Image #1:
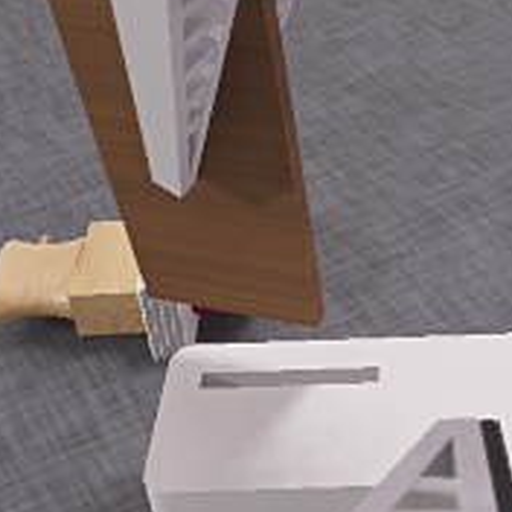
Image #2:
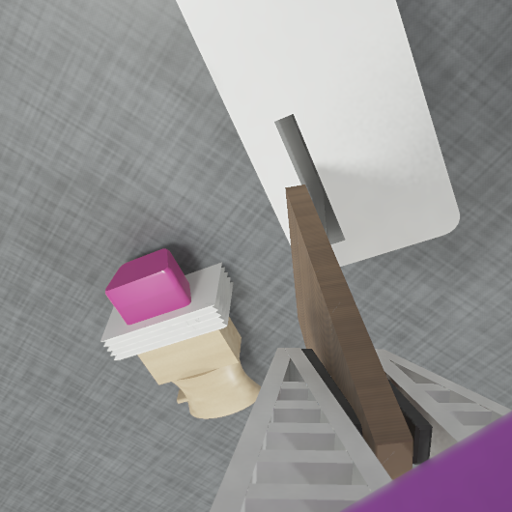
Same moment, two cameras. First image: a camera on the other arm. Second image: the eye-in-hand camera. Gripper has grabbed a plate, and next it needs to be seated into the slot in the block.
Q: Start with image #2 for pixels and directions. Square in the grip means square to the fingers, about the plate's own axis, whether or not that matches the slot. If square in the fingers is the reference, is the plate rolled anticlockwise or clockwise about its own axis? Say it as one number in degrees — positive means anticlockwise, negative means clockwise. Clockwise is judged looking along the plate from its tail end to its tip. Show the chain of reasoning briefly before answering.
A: Across its tip, its midline runs from (291, 256) to (310, 253)
Square in the fingers, that would run from (291, 255) to (310, 255)
So it's rolled about 11° anticlockwise
So: 11
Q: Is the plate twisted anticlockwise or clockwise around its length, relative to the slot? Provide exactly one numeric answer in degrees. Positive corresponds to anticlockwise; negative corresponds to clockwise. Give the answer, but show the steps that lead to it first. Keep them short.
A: Across its tip, its midline runs from (291, 256) to (310, 253)
Matched to the slot, that would run from (292, 259) to (309, 251)
So it's rolled about 17° clockwise
So: -17
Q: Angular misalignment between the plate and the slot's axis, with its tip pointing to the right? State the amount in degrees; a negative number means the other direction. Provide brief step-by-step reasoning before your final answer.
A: Tip at (301, 255)
50 mm back along its center line: (345, 389)
If it were straight, that would be at (303, 398)
The difference has a component of 42.0 px to the right
At about 5.48 px/mm, that's 42.0 / 5.48 = 7.7 mm
Its tail end leans asin(7.7 / 50) = 9° that way, so its tip points to the left
So: -9
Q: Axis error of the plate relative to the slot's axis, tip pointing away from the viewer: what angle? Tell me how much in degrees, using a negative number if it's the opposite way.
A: 2
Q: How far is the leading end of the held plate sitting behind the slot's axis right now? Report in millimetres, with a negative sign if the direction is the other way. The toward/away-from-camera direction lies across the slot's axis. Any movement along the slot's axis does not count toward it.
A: 12.3
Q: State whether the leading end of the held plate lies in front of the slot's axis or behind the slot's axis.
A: behind
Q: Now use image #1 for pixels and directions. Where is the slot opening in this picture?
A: (290, 377)
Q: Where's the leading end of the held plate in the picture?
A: (235, 305)
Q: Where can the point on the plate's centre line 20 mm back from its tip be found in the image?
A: (219, 239)
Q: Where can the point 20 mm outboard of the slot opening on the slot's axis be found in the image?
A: (280, 307)
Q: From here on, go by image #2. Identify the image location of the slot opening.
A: (311, 183)
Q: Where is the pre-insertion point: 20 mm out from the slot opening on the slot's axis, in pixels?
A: (313, 221)
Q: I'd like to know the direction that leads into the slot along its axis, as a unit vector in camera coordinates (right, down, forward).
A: [0.17, -0.57, 0.80]
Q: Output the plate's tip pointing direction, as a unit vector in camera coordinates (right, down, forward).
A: [0.02, -0.53, 0.85]
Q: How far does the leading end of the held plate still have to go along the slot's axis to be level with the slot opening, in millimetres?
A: 15.3 mm
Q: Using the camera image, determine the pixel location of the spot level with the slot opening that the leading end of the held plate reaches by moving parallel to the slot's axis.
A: (300, 225)
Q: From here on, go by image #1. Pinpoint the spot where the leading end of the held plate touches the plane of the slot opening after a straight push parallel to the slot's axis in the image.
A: (245, 357)
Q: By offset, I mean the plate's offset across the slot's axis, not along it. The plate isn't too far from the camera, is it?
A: Yes, it is.
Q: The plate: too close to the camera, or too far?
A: Too far
